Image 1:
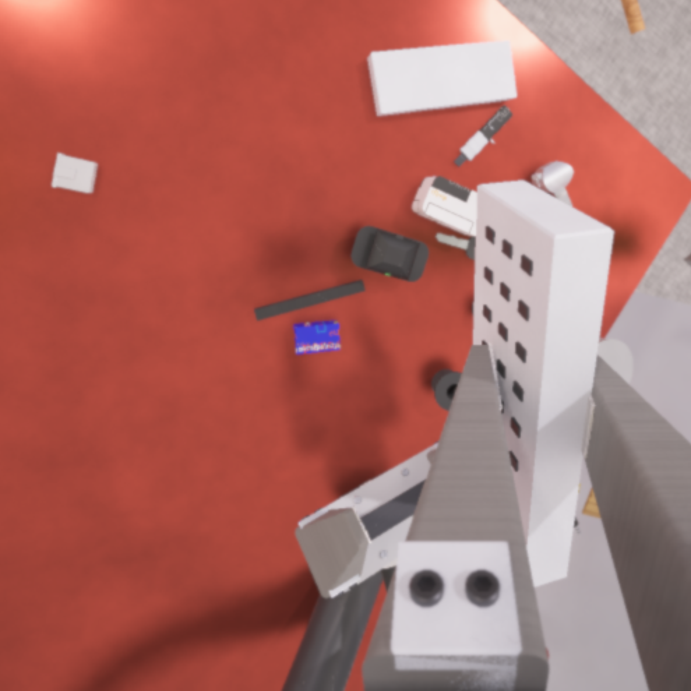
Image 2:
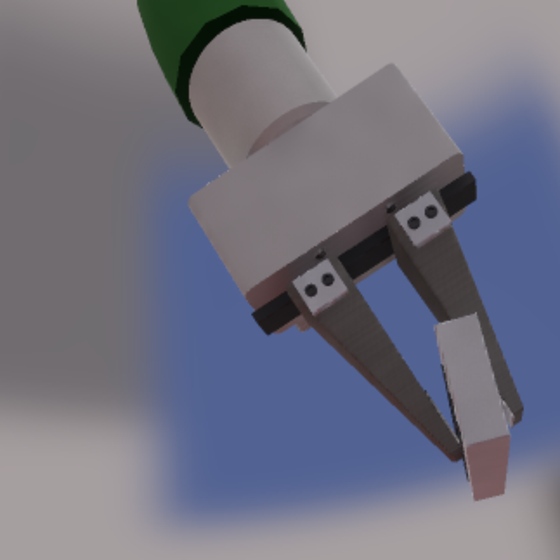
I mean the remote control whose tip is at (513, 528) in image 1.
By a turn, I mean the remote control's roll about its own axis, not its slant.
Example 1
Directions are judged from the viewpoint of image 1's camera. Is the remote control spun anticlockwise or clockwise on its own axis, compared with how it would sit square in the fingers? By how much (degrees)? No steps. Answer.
18° anticlockwise

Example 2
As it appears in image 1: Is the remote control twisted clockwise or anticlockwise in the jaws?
Anticlockwise

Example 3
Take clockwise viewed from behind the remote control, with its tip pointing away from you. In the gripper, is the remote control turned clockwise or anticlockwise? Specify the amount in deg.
18° anticlockwise

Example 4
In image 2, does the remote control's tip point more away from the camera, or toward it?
Toward
